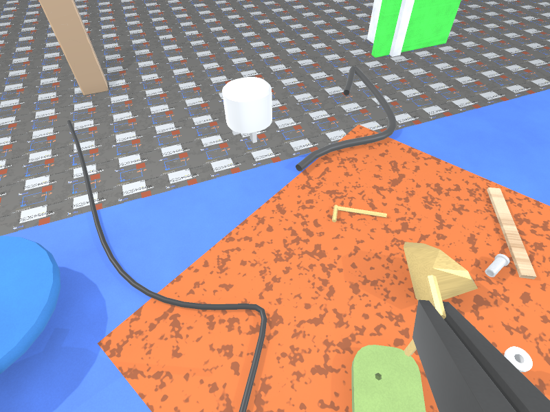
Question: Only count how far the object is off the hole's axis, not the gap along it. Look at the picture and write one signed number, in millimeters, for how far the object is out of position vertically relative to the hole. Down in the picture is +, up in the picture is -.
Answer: +3.0 mm
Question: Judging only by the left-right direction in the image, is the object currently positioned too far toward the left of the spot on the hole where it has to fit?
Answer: No
